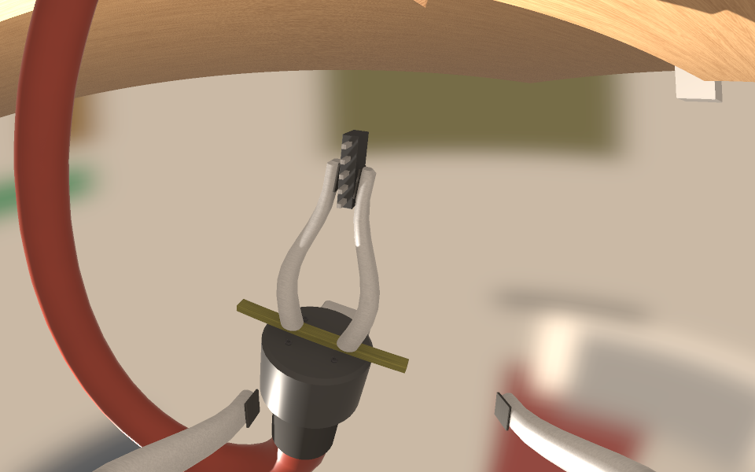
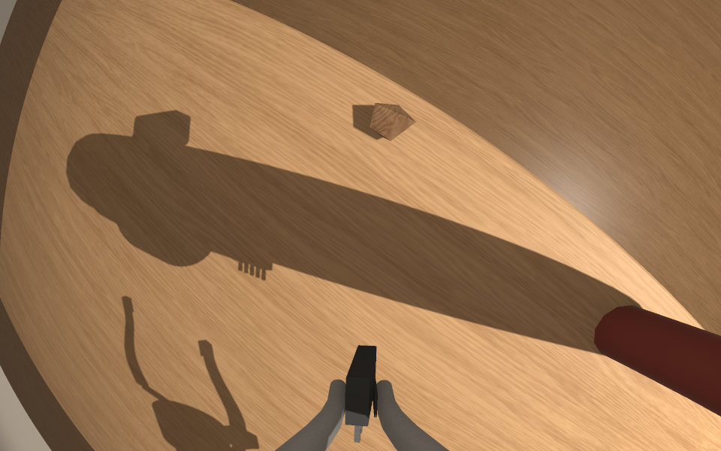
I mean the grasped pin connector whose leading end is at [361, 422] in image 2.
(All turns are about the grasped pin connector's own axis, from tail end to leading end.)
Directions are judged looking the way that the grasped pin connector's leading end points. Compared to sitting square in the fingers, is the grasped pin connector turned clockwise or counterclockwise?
Clockwise
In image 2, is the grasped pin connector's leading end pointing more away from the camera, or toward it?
Away
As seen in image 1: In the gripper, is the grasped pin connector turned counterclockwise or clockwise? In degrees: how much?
Counterclockwise, 7 deg
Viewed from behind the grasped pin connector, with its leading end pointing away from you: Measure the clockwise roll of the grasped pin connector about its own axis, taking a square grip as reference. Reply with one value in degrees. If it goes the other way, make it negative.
7
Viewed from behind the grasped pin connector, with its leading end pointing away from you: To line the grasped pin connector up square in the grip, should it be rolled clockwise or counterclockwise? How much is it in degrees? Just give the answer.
Counterclockwise, 7 deg
